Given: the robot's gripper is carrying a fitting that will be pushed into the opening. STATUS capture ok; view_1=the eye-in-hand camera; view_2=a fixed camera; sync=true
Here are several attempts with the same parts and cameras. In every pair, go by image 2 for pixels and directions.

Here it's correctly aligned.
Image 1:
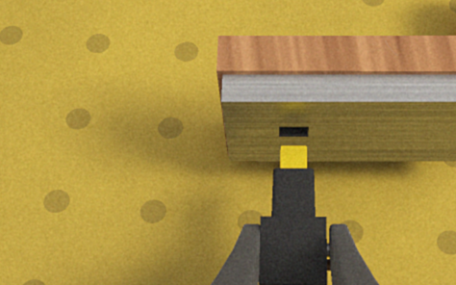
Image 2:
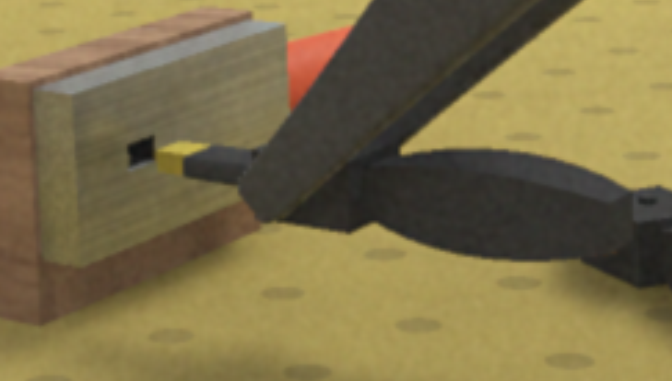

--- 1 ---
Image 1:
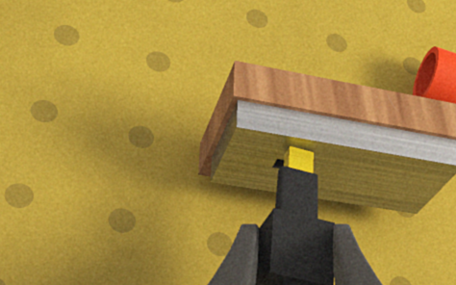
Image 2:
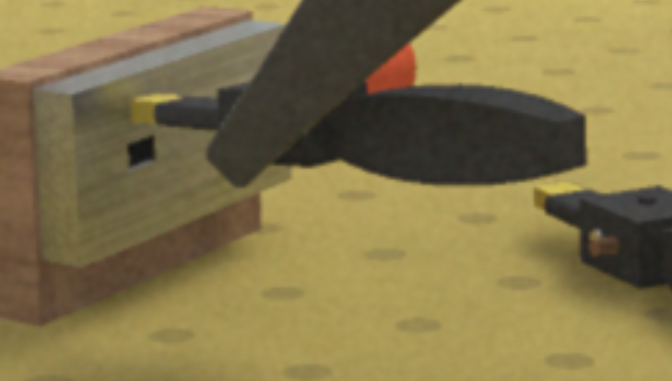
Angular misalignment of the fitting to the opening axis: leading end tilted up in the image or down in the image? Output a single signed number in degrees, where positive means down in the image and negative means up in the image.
+1.9

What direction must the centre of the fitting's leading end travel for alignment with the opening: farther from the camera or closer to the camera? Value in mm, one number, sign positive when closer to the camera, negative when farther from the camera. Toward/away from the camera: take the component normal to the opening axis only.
-1.3

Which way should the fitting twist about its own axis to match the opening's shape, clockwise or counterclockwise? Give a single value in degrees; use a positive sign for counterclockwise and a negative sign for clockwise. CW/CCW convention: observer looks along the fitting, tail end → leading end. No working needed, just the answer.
+3.8

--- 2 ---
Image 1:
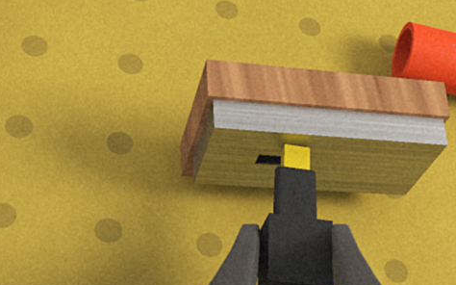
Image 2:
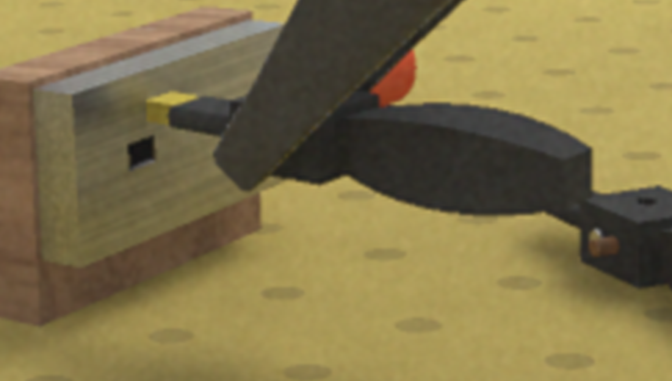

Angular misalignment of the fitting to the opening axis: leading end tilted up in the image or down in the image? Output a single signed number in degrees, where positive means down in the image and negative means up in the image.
-1.9

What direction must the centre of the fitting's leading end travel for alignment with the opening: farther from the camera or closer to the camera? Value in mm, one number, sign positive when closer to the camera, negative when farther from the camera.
+1.7

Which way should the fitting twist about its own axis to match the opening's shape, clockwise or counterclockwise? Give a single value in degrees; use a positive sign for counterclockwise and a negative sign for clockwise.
-0.5

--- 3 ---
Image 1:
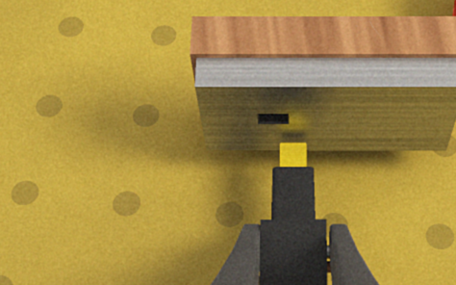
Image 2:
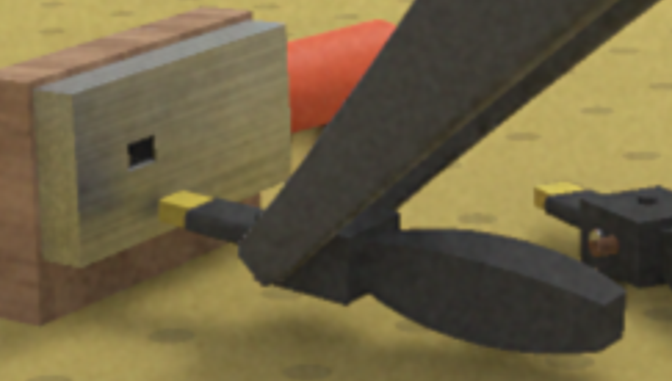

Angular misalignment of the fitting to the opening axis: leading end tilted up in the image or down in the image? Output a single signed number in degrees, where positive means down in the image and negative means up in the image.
-4.7

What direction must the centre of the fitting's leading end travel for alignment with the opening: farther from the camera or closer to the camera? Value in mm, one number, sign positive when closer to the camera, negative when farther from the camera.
+5.6

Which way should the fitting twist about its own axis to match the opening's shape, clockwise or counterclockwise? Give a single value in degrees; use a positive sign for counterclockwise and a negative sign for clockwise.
0.0

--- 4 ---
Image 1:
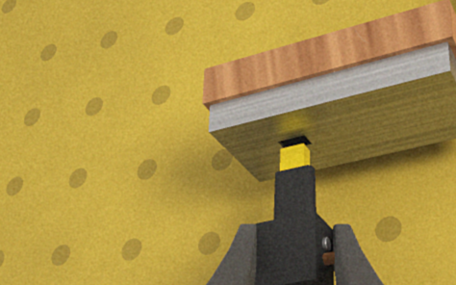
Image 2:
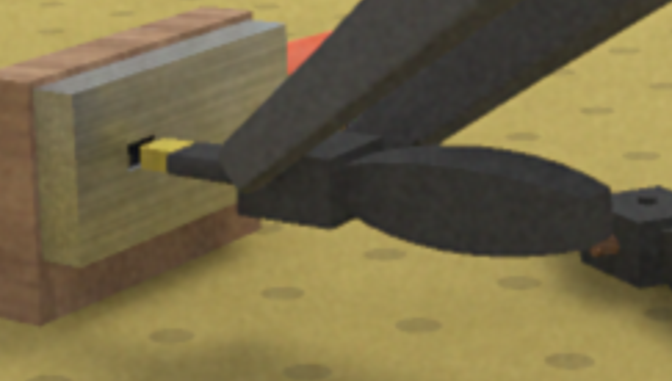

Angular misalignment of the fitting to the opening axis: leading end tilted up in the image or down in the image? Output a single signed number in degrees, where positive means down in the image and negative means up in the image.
0.0

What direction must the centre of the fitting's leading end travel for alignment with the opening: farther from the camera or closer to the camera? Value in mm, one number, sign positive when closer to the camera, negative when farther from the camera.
0.0

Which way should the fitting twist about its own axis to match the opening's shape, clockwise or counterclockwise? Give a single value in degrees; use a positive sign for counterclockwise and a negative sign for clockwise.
0.0

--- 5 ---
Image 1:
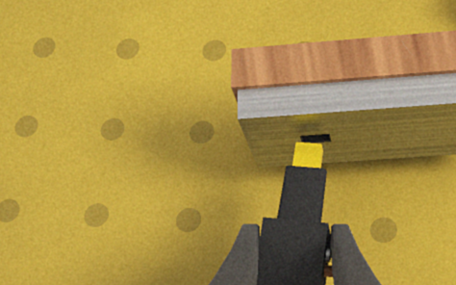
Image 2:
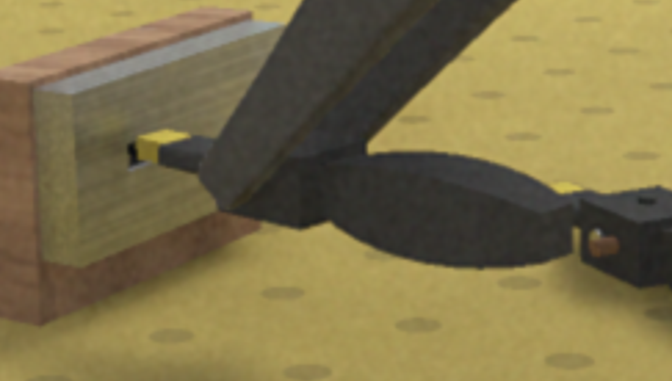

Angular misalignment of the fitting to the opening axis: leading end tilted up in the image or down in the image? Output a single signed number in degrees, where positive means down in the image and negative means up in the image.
-3.2

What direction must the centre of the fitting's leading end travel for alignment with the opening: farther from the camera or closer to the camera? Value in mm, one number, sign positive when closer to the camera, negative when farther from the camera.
-1.4

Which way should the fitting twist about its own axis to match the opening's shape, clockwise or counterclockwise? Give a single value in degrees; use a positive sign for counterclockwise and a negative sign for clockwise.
+1.0
